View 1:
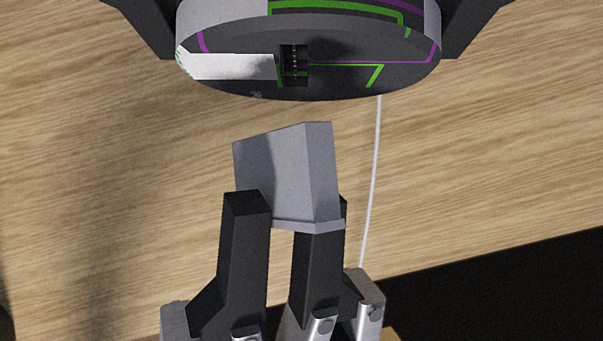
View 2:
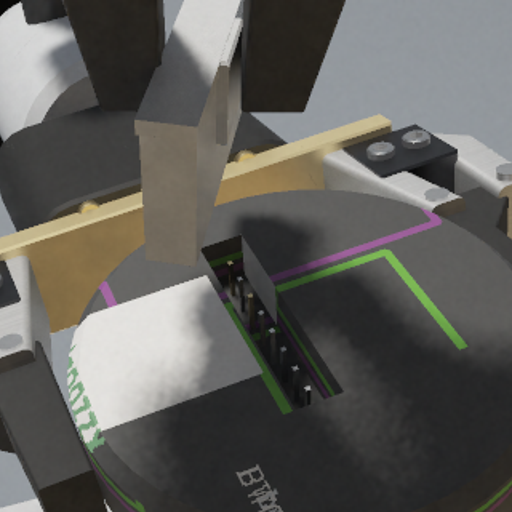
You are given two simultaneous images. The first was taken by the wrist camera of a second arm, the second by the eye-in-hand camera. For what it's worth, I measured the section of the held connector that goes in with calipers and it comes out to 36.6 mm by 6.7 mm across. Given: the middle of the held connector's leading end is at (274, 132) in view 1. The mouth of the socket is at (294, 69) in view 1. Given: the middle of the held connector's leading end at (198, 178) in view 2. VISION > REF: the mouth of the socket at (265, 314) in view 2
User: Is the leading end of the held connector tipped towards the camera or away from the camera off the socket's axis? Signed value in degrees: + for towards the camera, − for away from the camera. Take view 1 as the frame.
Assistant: 2

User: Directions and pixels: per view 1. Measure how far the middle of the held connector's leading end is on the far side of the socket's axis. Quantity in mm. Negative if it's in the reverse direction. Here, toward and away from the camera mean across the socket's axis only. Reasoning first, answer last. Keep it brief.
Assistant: View 1: leading end at (274, 132), socket at (294, 69)
View 2: leading end at (198, 178), socket at (265, 314)
Let g be the gap along the axis, d the offset away from view 1's camera, and s the offset to the right in view 1
s ≈ -4.9 mm
In view 1 it looks 14.6 mm out along the axis: 0.96 g + 0.29 d + 0.01 s = 14.6
In view 2 it looks 19.9 mm out along the axis: 0.7 g - 0.67 d + 0.22 s = 19.9
Solving: g = 18.8 mm, d = -11.7 mm
Final answer: -11.7

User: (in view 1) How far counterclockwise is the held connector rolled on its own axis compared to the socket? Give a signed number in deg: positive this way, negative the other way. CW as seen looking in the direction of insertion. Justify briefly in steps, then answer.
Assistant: Across its leading end, its midline runs from (262, 133) to (287, 132)
Matched to the socket, that would run from (260, 134) to (288, 131)
So it's rolled about 32° clockwise
Final answer: -32

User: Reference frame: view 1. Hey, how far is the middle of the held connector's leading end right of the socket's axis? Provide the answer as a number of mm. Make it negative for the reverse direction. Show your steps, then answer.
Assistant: Leading end at (274, 132), socket at (294, 69)
Gap along the axis ≈ 18.8 mm
Pushed straight in, it lands at (275, 54)
Its miss has a component of 19.3 px left
Scale that way ≈ 3.97 px/mm
Offset = 19.3 / 3.97 = 4.9 mm
Final answer: -4.9

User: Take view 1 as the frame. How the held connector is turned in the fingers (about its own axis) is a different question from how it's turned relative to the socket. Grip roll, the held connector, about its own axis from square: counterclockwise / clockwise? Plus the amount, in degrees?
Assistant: Clockwise, 11 degrees

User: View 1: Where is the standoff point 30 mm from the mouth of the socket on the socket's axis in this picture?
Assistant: (294, 181)

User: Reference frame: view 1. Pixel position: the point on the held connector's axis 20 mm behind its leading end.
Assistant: (282, 217)

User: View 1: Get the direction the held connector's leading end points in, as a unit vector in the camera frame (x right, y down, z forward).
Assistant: [-0.09, -1.00, 0.00]

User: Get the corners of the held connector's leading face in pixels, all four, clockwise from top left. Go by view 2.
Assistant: (200, 104), (242, 109), (196, 268), (145, 261)

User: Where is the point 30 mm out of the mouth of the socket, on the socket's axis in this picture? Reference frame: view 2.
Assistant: (254, 146)

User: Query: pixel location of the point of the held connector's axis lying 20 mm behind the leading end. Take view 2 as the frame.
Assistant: (198, 49)

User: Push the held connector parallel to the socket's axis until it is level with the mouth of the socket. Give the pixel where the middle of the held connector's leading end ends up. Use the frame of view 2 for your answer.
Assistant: (210, 275)
